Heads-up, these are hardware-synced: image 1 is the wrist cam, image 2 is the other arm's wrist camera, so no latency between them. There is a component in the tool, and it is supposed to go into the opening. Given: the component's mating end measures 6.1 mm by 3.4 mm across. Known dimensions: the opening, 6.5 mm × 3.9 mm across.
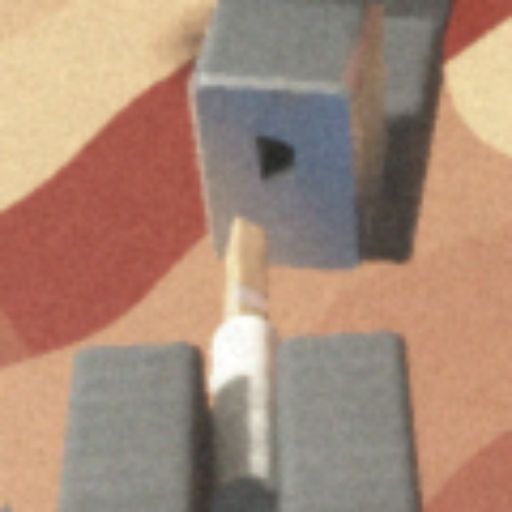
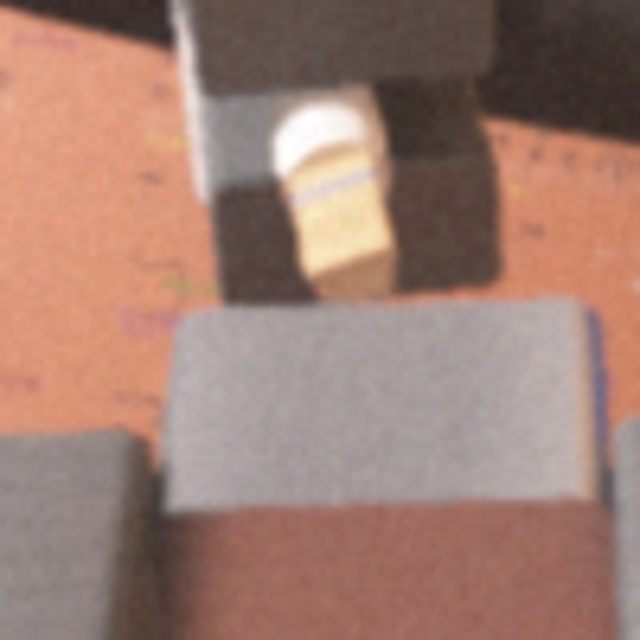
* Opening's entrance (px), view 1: x=276, y=159
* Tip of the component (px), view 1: x=246, y=243
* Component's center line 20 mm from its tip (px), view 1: x=246, y=373
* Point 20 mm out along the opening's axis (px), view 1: x=241, y=296
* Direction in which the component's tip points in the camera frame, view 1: [-0.06, -0.68, 0.73]
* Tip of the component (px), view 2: x=357, y=279
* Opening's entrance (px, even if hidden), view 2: x=343, y=406
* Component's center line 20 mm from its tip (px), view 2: x=333, y=161
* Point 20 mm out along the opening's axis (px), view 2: x=352, y=221
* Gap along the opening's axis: 12 mm
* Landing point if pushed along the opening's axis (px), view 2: x=352, y=393
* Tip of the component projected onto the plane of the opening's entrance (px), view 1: x=267, y=163
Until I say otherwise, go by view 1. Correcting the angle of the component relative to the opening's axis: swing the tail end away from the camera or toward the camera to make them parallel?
Away
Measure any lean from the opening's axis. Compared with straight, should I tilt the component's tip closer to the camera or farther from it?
Closer to the camera.
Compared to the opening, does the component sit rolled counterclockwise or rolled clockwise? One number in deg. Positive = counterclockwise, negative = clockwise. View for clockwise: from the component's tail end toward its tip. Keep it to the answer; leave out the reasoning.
-15
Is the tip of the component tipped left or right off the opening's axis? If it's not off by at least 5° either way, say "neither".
Left
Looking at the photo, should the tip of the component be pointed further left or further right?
It should be pointed further right.
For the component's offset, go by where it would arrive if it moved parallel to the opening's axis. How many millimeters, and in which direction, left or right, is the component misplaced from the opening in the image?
1 mm, left
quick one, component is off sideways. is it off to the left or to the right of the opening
to the left
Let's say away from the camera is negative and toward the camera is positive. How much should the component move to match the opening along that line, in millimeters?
+1 mm
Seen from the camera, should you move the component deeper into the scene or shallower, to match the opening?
Shallower
